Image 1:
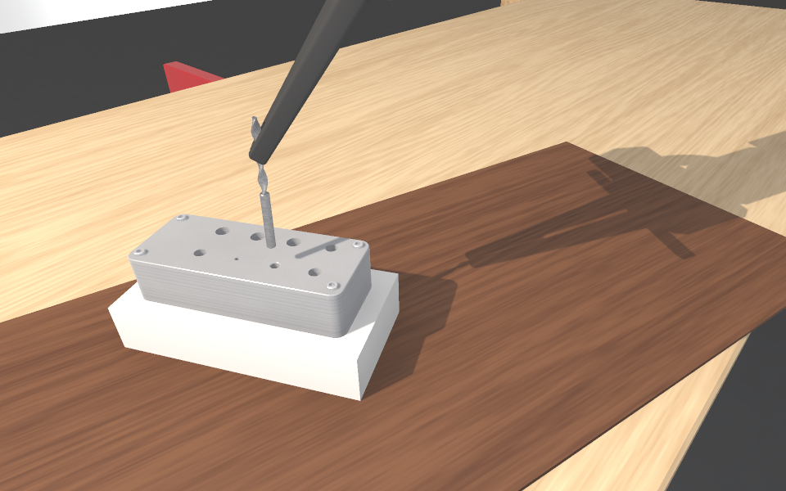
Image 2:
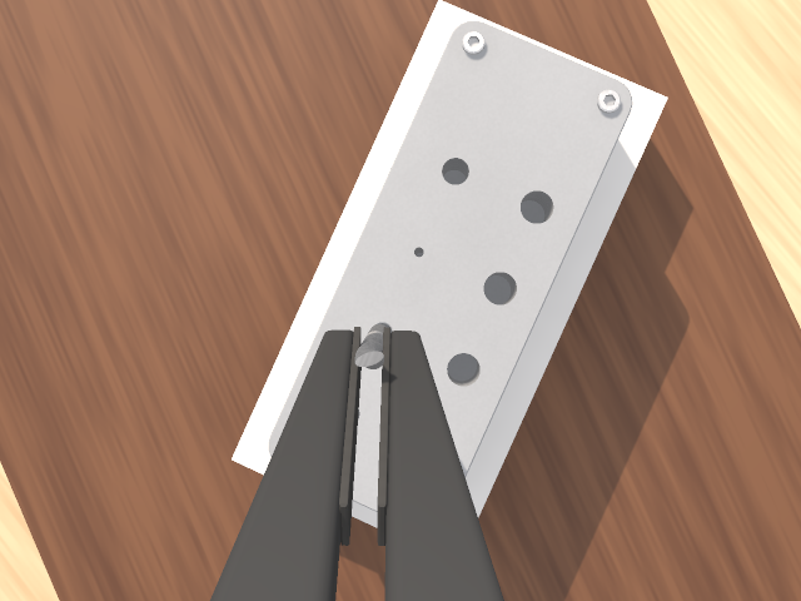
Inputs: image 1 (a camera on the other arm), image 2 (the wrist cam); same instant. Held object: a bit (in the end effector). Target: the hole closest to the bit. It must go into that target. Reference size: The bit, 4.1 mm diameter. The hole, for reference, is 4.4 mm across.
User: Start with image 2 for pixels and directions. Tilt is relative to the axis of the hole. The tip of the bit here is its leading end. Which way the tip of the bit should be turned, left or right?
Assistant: It should be turned to the right.

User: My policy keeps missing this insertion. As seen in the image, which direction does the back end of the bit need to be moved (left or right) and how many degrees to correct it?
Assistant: Left, 3 degrees

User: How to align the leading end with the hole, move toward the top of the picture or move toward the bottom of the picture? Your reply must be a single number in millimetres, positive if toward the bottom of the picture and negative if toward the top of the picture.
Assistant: 0

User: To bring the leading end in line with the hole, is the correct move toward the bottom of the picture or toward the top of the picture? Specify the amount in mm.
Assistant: 0 mm

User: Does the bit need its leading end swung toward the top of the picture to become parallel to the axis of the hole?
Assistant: No

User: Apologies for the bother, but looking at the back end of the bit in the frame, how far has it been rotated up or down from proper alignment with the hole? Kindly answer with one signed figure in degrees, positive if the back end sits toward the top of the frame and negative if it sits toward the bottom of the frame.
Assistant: -2°

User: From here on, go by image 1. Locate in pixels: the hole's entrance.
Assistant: [275, 265]

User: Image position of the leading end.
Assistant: [271, 246]

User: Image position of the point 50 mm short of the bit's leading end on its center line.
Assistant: [257, 140]

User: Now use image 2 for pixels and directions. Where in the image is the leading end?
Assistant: [379, 333]

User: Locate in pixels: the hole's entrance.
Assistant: [382, 332]

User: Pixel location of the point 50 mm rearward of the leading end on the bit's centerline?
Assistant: [371, 353]

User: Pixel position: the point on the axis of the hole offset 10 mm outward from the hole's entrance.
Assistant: [379, 333]

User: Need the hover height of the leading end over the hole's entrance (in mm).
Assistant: 11 mm

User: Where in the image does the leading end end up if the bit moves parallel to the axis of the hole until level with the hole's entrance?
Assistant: [382, 332]

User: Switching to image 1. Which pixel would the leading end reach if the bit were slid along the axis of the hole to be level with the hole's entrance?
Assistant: [275, 265]
